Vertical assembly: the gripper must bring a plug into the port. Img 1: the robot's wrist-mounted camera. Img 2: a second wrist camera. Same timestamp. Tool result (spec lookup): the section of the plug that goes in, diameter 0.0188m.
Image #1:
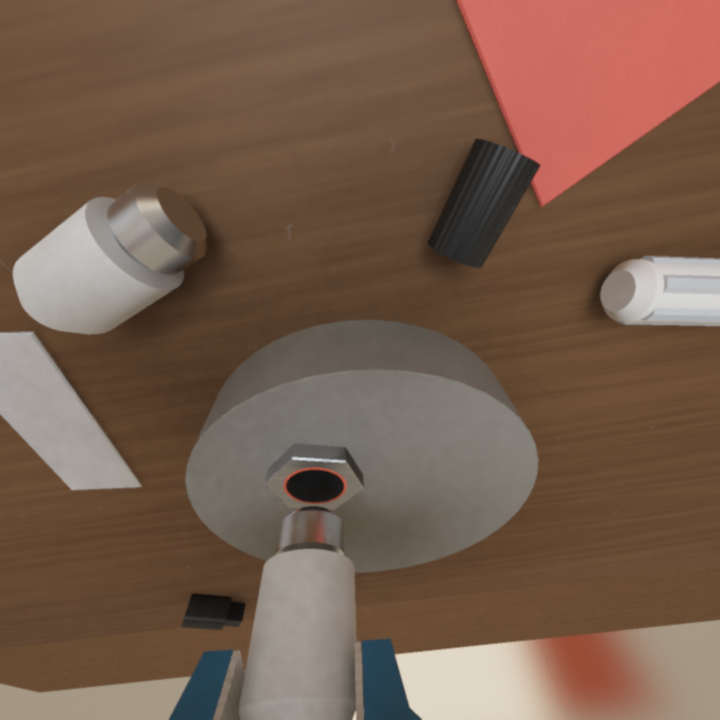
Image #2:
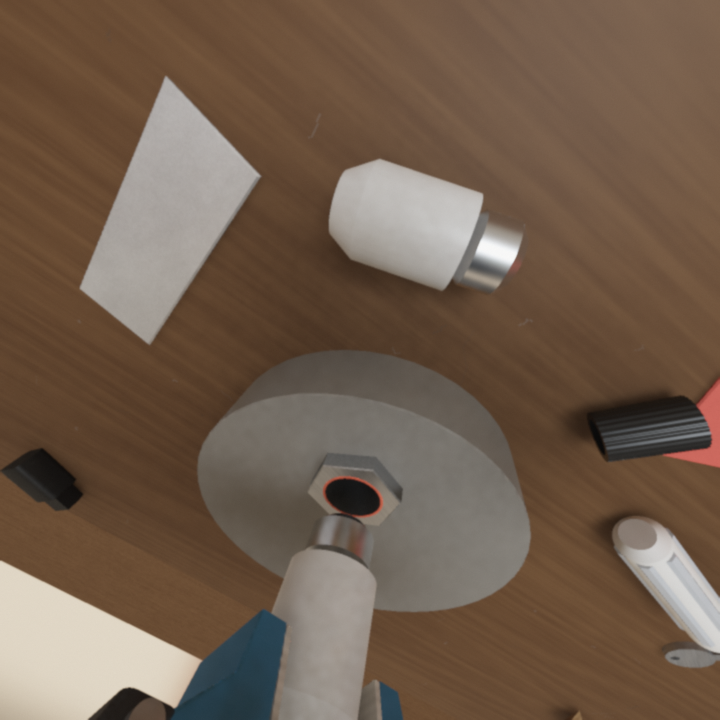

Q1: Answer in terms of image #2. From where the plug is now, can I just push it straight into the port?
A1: Yes. It's lined up and straight, so push it straight in.
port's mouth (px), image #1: [315, 486]
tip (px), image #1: [313, 517]
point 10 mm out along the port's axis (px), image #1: [313, 516]
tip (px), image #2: [345, 526]
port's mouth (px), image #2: [352, 497]
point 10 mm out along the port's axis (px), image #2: [345, 525]
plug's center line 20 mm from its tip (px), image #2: [326, 600]
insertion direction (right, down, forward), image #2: [0.20, -0.50, 0.84]
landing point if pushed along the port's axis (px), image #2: [352, 497]
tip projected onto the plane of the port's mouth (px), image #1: [315, 486]

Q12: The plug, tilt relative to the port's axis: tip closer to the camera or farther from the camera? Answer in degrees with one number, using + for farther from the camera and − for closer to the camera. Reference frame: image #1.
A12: 0
